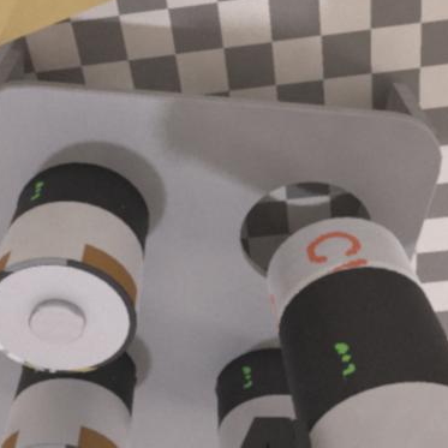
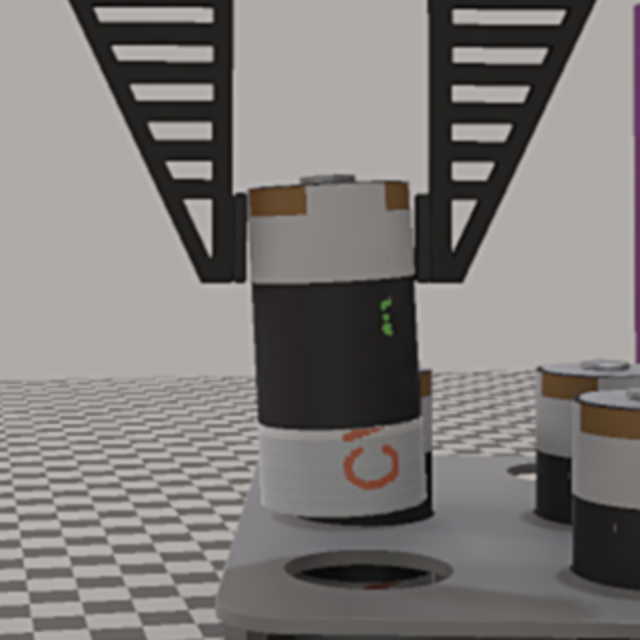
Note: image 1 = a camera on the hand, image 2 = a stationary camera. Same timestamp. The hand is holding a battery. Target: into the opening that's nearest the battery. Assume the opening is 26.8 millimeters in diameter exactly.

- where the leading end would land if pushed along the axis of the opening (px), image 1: [325, 235]
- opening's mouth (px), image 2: [368, 568]
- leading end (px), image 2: [343, 501]
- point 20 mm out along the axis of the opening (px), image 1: [322, 310]
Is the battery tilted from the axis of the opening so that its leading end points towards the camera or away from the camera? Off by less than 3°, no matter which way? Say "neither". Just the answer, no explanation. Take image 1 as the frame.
neither
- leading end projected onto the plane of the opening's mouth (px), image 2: [343, 569]
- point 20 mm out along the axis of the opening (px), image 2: [368, 440]
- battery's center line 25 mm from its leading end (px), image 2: [335, 341]
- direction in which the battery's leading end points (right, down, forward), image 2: [0.05, 1.00, -0.04]
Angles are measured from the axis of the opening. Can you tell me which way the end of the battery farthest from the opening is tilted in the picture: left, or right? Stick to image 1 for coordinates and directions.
Right
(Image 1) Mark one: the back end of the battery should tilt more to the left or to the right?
left
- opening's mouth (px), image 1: [305, 236]
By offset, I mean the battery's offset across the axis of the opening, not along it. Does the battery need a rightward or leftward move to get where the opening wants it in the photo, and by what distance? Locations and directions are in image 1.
Leftward, 3.9 mm
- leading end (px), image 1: [335, 271]
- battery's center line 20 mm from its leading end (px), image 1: [365, 358]
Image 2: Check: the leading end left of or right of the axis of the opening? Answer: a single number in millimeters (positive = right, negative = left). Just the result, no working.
-3.9
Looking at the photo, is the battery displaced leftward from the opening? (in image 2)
Yes
